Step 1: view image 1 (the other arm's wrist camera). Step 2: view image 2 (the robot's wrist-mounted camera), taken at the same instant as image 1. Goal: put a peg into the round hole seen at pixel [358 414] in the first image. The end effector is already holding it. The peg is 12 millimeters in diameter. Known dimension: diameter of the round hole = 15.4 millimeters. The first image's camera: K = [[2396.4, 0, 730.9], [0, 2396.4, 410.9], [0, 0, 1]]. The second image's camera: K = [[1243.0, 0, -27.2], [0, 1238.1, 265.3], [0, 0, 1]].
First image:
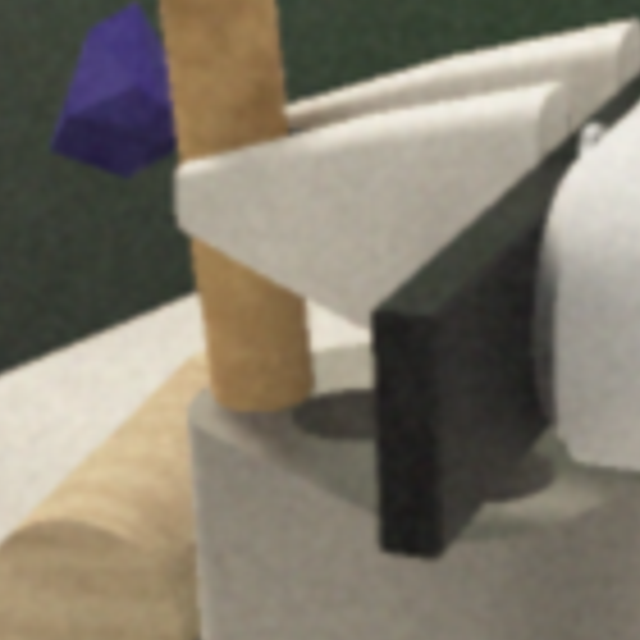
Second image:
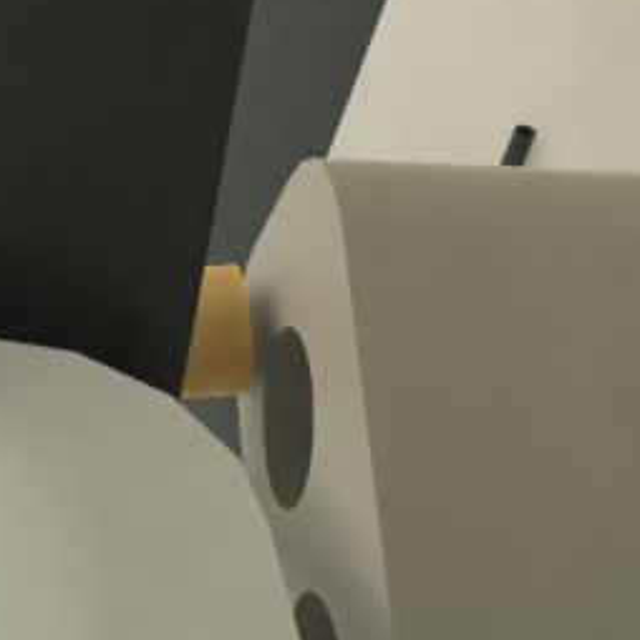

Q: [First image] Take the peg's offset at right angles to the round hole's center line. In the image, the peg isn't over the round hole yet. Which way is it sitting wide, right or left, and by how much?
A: Left, 10.8 mm

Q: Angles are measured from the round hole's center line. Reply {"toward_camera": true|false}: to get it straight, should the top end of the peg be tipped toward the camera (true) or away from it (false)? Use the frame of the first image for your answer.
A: {"toward_camera": false}

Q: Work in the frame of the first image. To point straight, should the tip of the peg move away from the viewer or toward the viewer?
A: toward

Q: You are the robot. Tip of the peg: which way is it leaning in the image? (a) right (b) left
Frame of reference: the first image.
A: a

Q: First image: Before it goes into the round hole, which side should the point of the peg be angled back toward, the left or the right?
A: It should be angled back toward the left.

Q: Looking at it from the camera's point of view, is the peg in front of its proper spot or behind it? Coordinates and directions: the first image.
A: behind
